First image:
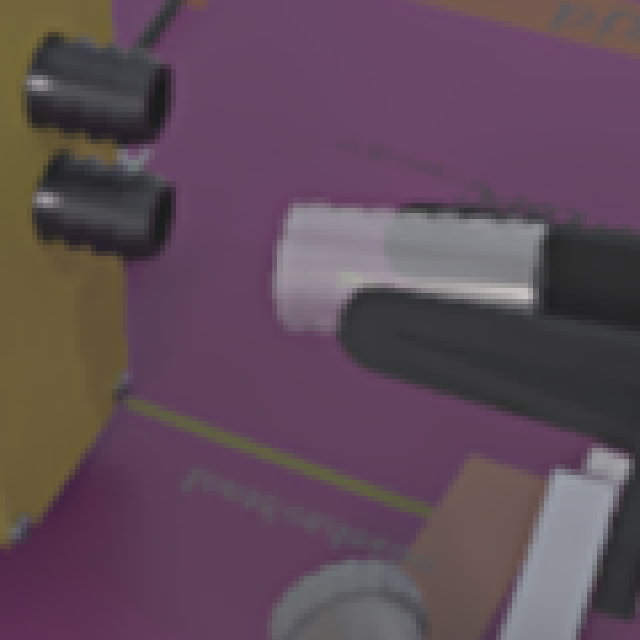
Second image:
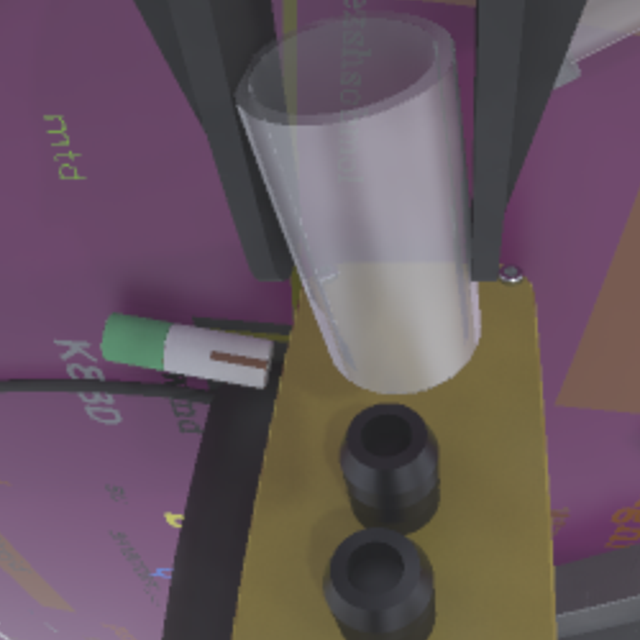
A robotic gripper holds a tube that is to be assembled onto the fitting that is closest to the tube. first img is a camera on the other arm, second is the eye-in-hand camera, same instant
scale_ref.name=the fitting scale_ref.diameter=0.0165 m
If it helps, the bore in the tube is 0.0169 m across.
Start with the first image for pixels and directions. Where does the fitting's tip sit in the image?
(161, 221)
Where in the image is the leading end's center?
(292, 266)
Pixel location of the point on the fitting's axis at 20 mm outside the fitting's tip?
(275, 247)
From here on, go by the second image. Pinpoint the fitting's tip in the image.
(386, 435)
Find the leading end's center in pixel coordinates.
(403, 330)
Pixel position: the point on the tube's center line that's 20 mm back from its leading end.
(377, 217)
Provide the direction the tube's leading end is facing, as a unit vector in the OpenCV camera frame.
[0.09, 0.52, 0.85]
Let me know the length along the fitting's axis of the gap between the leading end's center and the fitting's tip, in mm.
24.4
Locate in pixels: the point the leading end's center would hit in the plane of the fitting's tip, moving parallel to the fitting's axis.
(411, 436)
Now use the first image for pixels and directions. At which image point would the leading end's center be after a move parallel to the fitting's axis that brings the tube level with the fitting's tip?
(151, 233)
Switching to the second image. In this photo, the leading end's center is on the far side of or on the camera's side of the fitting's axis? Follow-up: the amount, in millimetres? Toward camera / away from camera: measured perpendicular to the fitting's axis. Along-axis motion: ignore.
0.8 mm to the camera's side
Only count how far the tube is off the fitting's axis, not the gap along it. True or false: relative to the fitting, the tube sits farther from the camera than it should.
False
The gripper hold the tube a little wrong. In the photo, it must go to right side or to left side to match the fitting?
Left side
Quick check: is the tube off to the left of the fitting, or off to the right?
It's off to the right.
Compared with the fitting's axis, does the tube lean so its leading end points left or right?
right
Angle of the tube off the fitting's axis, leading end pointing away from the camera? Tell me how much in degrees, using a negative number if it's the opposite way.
4.6
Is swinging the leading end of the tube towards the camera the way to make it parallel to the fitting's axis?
yes
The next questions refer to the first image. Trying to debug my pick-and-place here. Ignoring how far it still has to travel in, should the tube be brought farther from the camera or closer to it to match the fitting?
Farther
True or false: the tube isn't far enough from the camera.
True
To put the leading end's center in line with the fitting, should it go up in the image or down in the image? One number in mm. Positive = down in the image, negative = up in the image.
-2.4
